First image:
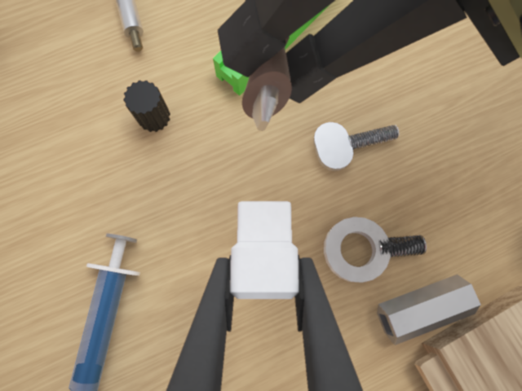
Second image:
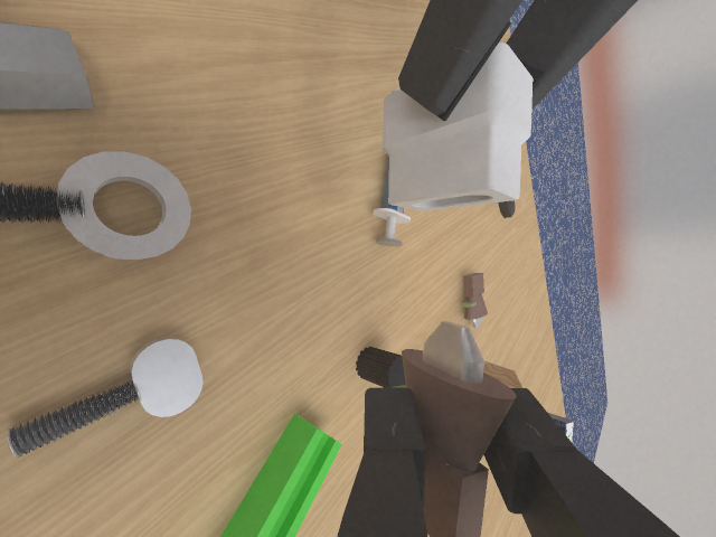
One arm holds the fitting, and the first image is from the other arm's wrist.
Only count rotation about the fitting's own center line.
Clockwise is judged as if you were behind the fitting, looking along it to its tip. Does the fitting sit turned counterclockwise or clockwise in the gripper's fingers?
clockwise
